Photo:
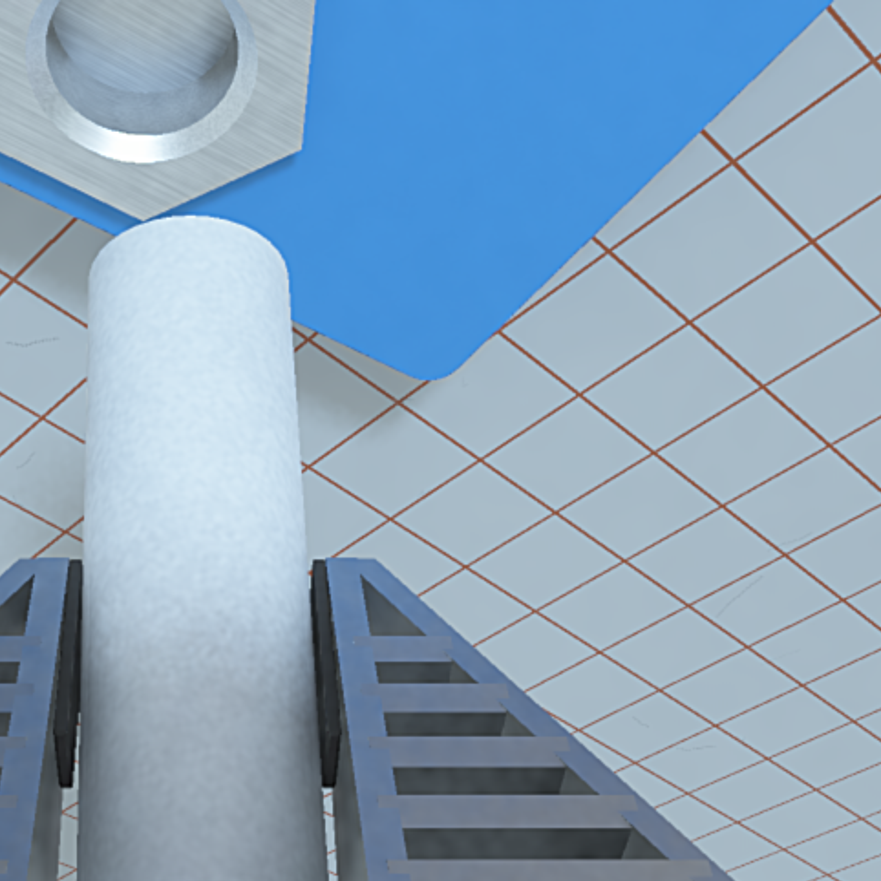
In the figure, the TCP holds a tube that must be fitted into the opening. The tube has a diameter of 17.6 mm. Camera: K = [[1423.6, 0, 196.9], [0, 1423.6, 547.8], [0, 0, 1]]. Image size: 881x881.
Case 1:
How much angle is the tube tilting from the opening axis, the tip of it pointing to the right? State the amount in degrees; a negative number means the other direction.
-1.6
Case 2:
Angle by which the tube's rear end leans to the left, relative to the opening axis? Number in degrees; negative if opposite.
-1.6
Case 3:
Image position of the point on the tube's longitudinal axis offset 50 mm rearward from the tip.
(201, 834)
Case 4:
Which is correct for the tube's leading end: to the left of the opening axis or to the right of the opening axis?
Right
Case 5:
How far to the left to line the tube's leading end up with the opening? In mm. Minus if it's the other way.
5
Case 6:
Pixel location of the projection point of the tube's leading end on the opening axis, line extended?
(131, 286)
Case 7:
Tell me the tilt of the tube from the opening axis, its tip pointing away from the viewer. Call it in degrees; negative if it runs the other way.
-10.0
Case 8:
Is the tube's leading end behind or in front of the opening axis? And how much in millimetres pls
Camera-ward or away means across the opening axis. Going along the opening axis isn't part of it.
0 mm
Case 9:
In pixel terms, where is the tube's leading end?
(188, 285)
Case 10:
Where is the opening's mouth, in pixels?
(141, 63)
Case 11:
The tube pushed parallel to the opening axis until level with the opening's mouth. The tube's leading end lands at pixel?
(189, 62)
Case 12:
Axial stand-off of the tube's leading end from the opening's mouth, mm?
35 mm
